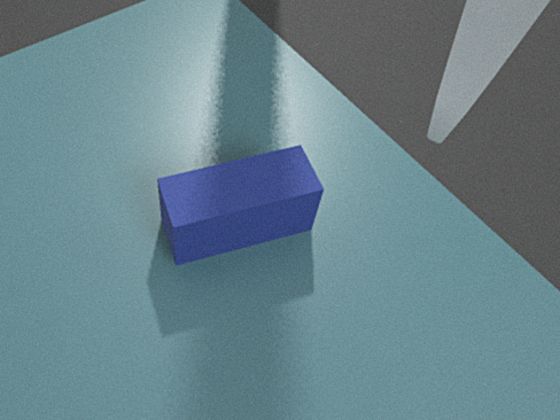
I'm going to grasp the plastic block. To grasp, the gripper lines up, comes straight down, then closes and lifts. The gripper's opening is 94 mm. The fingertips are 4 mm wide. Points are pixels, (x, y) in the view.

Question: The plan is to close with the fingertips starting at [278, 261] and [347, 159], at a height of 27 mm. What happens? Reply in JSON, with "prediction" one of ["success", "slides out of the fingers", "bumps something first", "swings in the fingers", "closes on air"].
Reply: {"prediction": "slides out of the fingers"}
